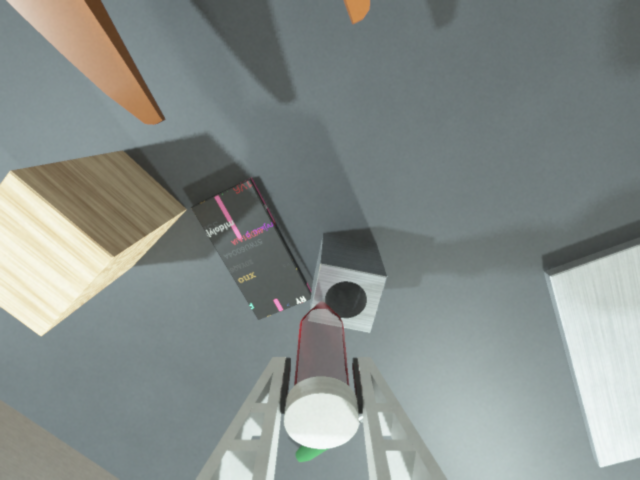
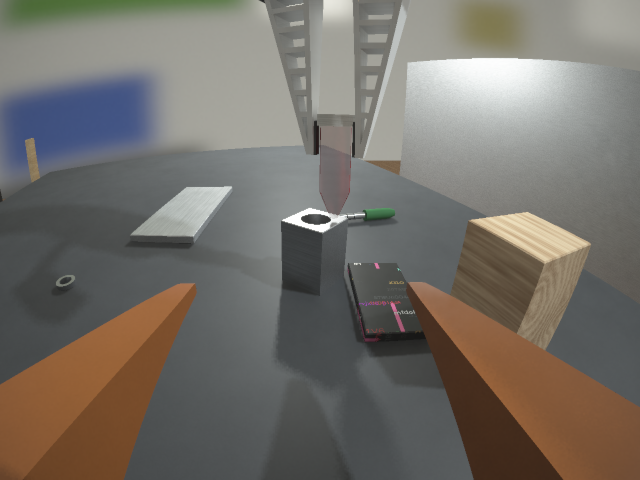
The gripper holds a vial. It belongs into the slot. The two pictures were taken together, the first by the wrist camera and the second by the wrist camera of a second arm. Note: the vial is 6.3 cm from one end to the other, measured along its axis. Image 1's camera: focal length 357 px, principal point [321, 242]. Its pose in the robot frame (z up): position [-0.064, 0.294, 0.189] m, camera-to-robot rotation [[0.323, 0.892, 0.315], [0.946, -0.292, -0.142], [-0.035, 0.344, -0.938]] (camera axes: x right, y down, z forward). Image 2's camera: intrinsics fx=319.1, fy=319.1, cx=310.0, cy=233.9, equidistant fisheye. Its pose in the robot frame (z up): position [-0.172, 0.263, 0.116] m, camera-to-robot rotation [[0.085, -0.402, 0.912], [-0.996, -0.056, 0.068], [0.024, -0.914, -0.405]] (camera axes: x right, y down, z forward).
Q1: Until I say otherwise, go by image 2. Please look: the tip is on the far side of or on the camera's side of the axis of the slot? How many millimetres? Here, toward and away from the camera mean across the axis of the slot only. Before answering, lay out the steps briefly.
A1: Image 2: tip at [333, 217], slot at [315, 219]
Image 1: tip at [321, 305], slot at [345, 300]
Let g be the gap along the axis, d the offset away from image 2's camera, and s the offset to the right in image 2
s ≈ 11.1 mm
In image 2 it looks 1.2 mm out along the axis: 0.93 g + 0.36 d - 0.01 s = 1.2
In image 1 it looks 2.1 mm out along the axis: 0.49 g + 0.84 d + 0.24 s = 2.1
Solving: g = 2.2 mm, d = -1.9 mm
Answer: 1.9 mm to the camera's side
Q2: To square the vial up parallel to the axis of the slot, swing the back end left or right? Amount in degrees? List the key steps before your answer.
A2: Tip at [333, 217]
50 mm back along its center line: [335, 136]
If it were straight, that would be at [337, 136]
The difference has a component of 1.6 px left
At about 1.73 px/mm, that's 1.6 / 1.73 = 0.9 mm
Its back end leans asin(0.9 / 50) = 1° that way, so its tip points right
Answer: 1° right
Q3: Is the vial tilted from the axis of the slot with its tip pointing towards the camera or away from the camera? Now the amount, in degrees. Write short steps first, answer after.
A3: If it were straight, the vial would be seen about 69° from end-on
It's seen about 72° from end-on
Its back end leans 72 - 69 = 3° away from the camera, so its tip points towards the camera
Answer: 3° towards
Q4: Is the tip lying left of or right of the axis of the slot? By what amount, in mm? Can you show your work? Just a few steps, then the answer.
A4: Tip at [333, 217], slot at [315, 219]
Gap along the axis ≈ 2.2 mm
Pushed straight in, it lands at [333, 221]
Its miss has a component of 17.8 px right
Scale that way ≈ 1.6 px/mm
Offset = 17.8 / 1.6 = 11.1 mm
Answer: 11.1 mm right
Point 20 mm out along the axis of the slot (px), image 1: [347, 324]
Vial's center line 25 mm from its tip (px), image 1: [321, 340]
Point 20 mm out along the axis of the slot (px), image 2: [316, 188]
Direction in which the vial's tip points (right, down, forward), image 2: [-0.01, 0.93, 0.36]
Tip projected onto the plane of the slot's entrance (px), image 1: [321, 303]
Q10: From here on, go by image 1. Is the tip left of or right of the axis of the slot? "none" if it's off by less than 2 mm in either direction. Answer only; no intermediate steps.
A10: Left
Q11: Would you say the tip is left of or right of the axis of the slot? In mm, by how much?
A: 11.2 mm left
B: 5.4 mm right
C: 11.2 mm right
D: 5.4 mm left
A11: A
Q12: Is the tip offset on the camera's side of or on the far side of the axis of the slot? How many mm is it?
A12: 1.9 mm to the far side
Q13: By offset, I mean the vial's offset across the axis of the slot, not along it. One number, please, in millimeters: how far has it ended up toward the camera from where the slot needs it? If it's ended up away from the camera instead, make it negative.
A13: -1.9 mm
